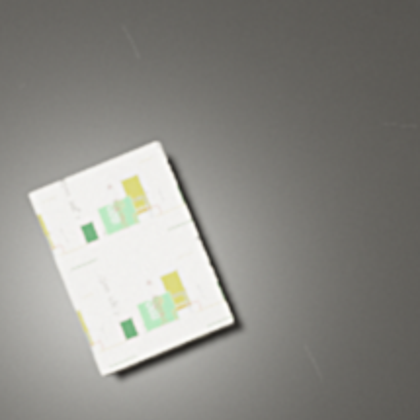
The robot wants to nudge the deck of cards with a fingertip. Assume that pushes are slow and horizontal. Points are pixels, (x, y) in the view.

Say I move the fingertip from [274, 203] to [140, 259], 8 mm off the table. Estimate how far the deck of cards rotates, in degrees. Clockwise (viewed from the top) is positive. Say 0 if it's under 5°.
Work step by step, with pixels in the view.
In the view, it goes mostly left.
The center of mass is at [134, 260].
The push's line passes through the center of mass.
Pushing left, through the center of mass, slides it with almost no turn.
Answer: 0
